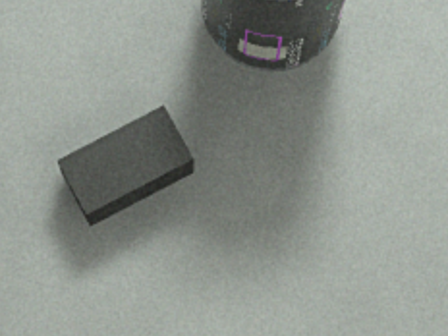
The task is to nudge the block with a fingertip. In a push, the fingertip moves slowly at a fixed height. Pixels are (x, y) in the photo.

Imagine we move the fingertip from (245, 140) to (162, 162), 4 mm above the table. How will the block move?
It slides along with almost no turn.
